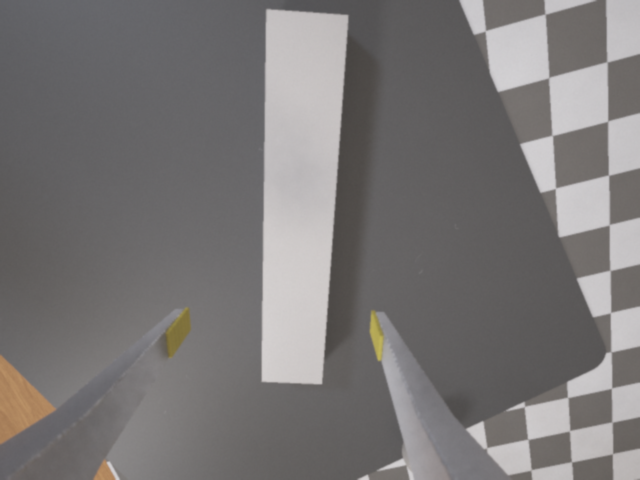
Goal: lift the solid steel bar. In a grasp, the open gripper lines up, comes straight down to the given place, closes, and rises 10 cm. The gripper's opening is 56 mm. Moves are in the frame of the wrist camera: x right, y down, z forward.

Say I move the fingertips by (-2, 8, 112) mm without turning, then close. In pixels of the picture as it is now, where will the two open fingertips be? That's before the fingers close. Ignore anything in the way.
(255, 290) and (341, 291)

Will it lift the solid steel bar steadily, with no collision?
No
